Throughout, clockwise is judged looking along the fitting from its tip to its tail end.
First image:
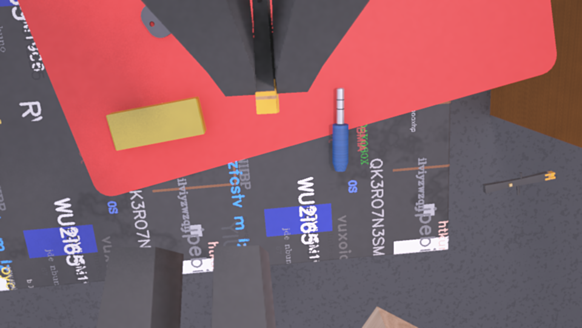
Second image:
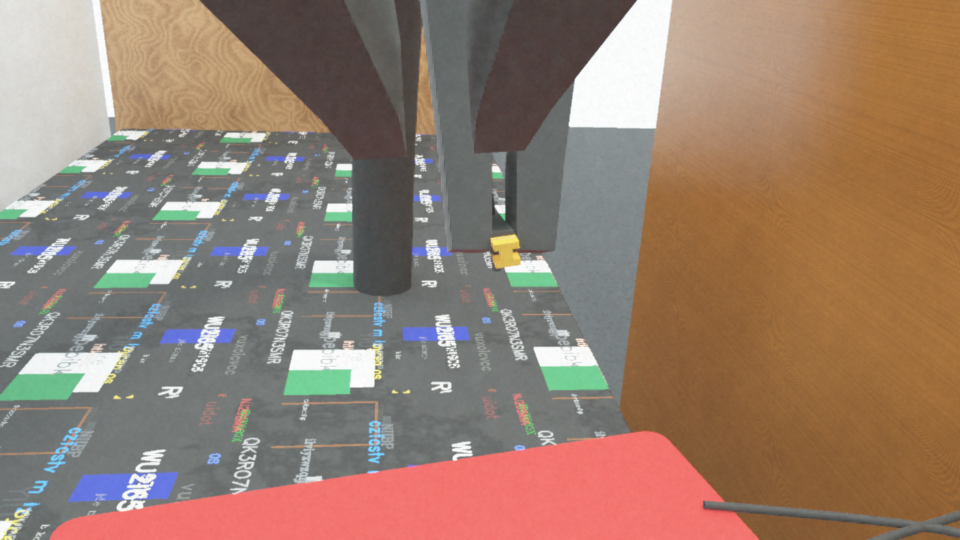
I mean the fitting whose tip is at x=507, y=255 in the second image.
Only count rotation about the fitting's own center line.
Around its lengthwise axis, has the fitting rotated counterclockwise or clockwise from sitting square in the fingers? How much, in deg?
counterclockwise, 9°
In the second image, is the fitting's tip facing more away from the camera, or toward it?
toward
